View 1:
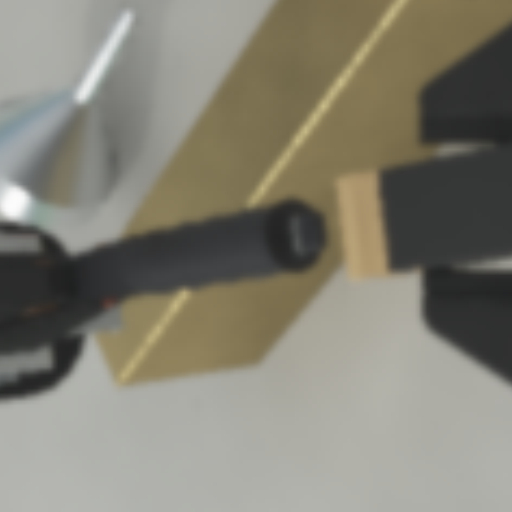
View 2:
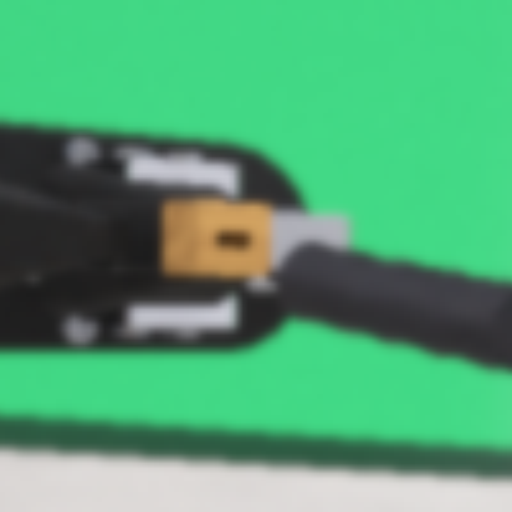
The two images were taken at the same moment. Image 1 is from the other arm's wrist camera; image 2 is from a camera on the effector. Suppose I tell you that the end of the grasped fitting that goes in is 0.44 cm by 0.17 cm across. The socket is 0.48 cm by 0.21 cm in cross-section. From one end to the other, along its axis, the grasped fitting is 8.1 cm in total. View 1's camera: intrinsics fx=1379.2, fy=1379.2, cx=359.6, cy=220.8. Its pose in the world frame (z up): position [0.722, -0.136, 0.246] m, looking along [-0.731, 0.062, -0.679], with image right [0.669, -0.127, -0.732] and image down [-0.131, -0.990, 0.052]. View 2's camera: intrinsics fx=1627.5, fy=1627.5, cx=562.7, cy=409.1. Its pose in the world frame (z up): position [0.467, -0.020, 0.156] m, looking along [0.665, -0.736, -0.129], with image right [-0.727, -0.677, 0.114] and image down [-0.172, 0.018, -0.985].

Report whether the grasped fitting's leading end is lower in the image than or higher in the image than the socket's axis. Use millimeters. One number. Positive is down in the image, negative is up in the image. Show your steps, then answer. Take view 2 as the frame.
Tip at [281, 275], socket at [234, 239]
Gap along the axis ≈ 9.9 mm
Pushed straight in, it lands at [226, 272]
Its miss has a component of 33.3 px down in the image
Scale that way ≈ 9.09 px/mm
Offset = 33.3 / 9.09 = 3.7 mm
Answer: 3.7

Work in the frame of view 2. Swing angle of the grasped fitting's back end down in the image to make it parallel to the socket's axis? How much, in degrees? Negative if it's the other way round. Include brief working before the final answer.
Tip at [281, 275]
30 mm back along its center line: [476, 319]
If it were straight, that would be at [479, 285]
The difference has a component of 34.7 px down in the image
At about 10.66 px/mm, that's 34.7 / 10.66 = 3.3 mm
Its back end leans asin(3.3 / 30) = 6° that way, so its tip points up in the image
Answer: -6

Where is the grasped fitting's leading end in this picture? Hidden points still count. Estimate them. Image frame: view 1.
[321, 230]

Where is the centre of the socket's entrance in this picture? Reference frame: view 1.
[365, 228]

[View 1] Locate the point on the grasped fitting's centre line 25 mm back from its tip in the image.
[194, 255]

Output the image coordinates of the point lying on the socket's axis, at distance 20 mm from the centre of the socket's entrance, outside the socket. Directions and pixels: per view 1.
[237, 251]

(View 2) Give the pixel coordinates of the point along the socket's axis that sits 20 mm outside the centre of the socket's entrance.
[351, 242]

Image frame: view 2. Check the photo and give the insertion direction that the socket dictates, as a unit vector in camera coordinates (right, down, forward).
[-0.73, -0.09, 0.67]

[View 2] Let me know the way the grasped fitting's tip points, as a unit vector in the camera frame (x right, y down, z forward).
[-0.72, -0.19, 0.66]

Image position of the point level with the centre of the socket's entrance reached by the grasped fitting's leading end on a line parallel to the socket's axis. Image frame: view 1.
[387, 218]

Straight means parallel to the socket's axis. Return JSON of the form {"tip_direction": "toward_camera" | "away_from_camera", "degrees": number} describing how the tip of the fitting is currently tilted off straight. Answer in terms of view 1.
{"tip_direction": "toward_camera", "degrees": 6}

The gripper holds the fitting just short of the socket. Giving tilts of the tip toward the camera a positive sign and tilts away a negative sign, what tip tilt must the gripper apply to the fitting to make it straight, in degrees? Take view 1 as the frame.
-6°
